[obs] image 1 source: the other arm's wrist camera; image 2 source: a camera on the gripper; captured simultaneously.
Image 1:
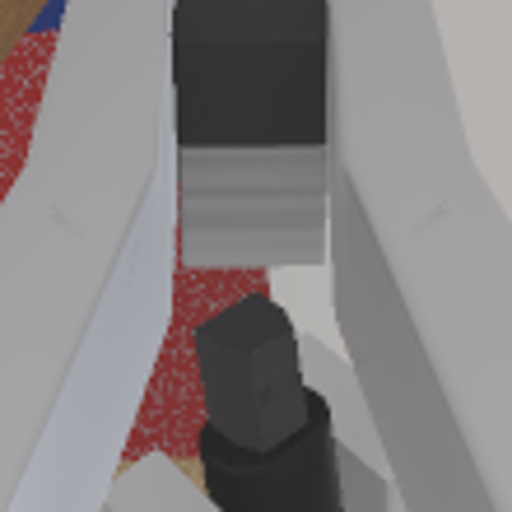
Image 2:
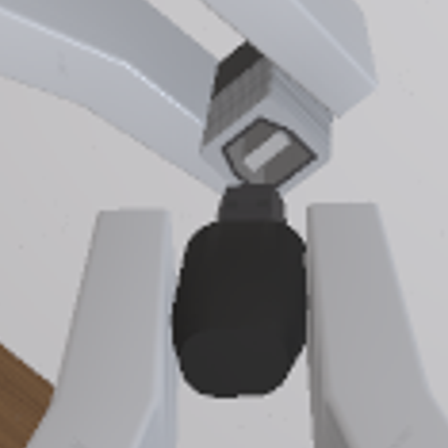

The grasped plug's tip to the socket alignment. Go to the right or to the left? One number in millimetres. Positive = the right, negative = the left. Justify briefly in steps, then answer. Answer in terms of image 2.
Tip at [252, 211], socket at [265, 155]
Gap along the axis ≈ 12.2 mm
Pushed straight in, it lands at [259, 157]
Its miss has a component of 5.7 px to the left
Scale that way ≈ 7.86 px/mm
Offset = 5.7 / 7.86 = 0.7 mm
Final answer: 0.7
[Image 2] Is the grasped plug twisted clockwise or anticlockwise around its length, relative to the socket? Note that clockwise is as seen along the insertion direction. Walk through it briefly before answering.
Across its tip, its midline runs from [218, 212] to [285, 209]
Matched to the socket, that would run from [228, 231] to [276, 190]
So it's rolled about 39° clockwise
Final answer: clockwise
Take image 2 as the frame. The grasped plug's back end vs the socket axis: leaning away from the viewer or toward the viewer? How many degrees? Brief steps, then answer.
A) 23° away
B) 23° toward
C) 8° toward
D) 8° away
If it were straight, the grasped plug would be seen about 34° from end-on
It's seen about 26° from end-on
Its back end leans 34 - 26 = 8° toward the viewer, so its tip points away from the viewer
Final answer: C
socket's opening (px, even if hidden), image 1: [254, 221]
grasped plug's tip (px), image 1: [247, 324]
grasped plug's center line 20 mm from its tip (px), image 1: [273, 482]
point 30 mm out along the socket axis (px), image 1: [257, 452]
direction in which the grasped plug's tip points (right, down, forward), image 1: [-0.12, -0.90, -0.41]
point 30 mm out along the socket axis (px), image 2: [247, 302]
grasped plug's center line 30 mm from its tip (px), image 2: [236, 345]
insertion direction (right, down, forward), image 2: [0.06, -0.57, 0.82]
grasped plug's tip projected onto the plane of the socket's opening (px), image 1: [245, 224]
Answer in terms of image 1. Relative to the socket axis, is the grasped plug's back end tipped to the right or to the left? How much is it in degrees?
right, 6°
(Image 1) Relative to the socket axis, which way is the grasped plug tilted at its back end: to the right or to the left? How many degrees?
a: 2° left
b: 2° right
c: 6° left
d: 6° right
d
